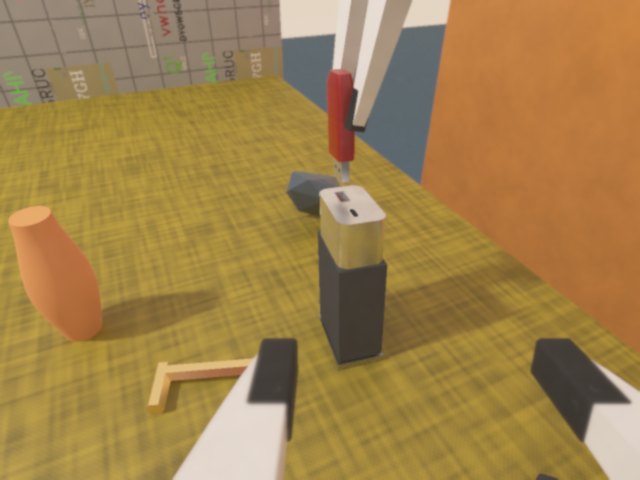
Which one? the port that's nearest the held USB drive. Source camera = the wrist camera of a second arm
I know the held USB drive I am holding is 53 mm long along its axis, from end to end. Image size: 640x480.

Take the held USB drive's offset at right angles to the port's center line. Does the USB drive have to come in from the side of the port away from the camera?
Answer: Yes
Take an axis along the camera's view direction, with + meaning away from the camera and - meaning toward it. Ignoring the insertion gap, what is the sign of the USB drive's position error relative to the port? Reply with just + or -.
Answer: +
